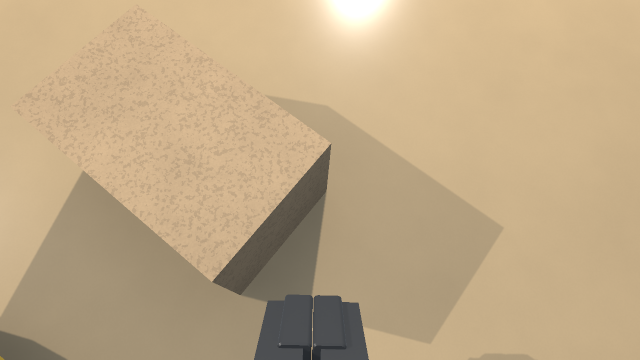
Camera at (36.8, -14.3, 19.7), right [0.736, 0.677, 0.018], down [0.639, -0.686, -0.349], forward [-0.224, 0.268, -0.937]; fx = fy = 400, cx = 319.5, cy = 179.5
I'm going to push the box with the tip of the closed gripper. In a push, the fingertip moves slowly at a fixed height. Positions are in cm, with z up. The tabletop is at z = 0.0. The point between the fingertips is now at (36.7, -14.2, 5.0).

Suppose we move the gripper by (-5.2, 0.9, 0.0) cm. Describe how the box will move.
It slides along with almost no turn.
